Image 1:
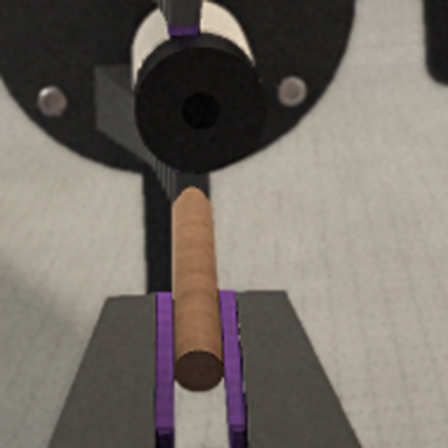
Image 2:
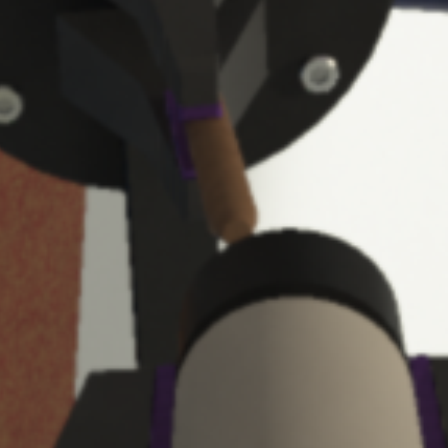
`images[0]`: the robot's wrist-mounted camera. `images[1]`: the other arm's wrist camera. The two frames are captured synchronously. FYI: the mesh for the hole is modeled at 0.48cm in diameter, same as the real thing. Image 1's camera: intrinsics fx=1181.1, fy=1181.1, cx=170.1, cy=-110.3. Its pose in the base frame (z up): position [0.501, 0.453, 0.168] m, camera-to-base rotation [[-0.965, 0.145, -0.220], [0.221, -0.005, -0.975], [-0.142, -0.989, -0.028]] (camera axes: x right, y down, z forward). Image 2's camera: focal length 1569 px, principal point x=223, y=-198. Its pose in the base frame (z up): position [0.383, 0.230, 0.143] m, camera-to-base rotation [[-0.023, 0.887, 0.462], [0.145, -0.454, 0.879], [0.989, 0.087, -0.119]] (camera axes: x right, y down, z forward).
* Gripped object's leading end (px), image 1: x=191, y=197
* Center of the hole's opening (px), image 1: x=201, y=110
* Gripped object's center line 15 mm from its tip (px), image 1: x=195, y=281
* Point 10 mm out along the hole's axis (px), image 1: x=207, y=140
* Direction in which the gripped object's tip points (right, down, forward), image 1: [0.00, -0.29, 0.96]
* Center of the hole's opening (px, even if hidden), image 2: x=290, y=326
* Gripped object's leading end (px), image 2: x=237, y=234
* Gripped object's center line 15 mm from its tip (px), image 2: x=215, y=154
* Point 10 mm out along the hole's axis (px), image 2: x=286, y=250
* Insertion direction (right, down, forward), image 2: [-0.01, 0.28, -0.96]
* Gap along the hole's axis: 16 mm
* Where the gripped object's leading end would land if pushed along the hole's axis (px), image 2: x=237, y=354
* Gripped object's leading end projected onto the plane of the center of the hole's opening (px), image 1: x=183, y=143
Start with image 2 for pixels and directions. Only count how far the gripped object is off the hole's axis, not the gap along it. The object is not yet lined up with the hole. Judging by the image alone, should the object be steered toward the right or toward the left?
Toward the right
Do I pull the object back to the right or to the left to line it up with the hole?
right
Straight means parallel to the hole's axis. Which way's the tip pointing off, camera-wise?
Toward the camera.
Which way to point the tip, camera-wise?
Away from the camera.
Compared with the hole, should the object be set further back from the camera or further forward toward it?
Further forward
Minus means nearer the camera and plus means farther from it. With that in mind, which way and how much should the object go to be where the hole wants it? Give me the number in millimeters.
-2 mm
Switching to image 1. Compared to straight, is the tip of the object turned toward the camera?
Yes
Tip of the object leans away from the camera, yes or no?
No
